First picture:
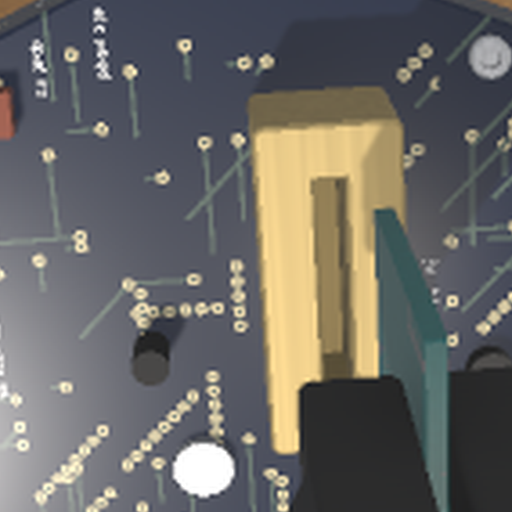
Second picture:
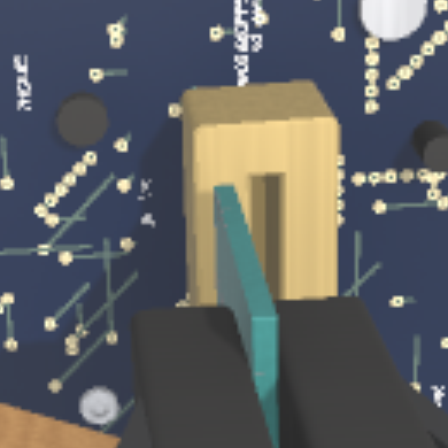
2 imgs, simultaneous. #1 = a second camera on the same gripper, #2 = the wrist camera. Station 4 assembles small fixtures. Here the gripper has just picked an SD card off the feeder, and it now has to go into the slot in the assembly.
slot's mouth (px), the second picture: (267, 284)
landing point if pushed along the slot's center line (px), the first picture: (382, 304)
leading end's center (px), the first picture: (386, 317)
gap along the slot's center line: 4 mm
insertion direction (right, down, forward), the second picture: [0.01, -0.41, 0.91]
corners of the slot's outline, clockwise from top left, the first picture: (315, 182), (345, 180), (354, 401), (325, 403)
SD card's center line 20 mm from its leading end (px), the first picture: (415, 406)
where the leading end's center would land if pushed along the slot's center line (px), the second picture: (222, 276)
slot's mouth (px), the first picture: (335, 295)
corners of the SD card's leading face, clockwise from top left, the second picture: (213, 184), (233, 183), (237, 388), (218, 389)
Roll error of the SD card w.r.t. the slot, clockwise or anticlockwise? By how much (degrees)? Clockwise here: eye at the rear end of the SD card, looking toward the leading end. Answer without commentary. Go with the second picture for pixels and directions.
0 deg
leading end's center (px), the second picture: (225, 289)
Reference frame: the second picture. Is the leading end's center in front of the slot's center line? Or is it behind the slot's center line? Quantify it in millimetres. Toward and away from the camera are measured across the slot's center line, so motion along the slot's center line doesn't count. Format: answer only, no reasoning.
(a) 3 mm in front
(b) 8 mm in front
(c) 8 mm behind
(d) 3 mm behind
a
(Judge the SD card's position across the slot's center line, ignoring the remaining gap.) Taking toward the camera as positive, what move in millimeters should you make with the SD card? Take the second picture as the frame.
-3 mm
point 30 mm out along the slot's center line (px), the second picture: (316, 423)
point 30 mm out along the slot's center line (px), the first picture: (367, 429)
